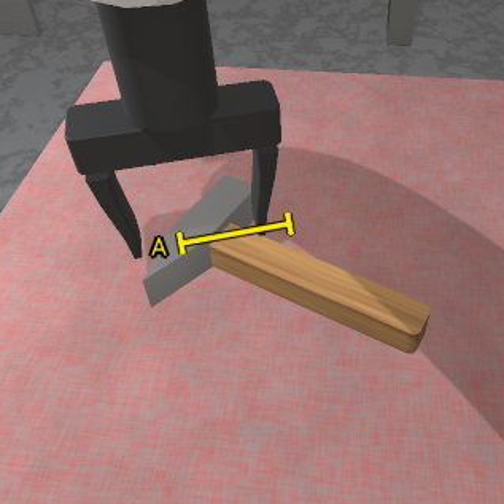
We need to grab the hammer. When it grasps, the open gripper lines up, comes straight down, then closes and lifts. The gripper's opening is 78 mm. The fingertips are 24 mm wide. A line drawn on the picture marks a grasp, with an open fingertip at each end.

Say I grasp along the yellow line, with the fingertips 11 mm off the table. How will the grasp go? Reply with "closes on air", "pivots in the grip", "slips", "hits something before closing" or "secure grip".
hits something before closing
